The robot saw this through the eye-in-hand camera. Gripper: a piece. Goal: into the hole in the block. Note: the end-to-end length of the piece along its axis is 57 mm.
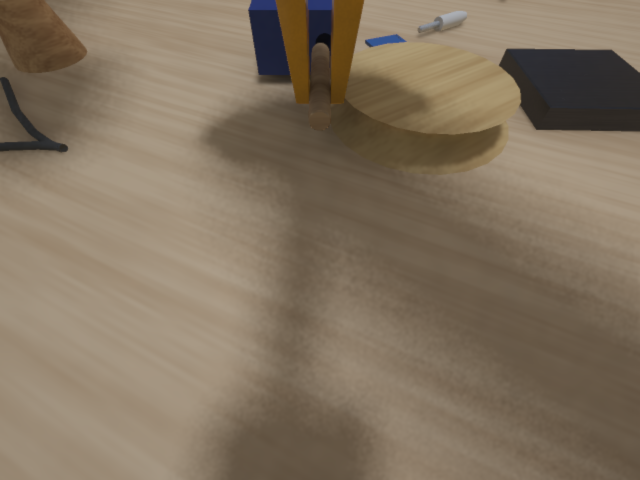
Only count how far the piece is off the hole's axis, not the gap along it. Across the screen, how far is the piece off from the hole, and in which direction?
2 mm to the left
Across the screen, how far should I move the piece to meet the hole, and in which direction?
2 mm to the right
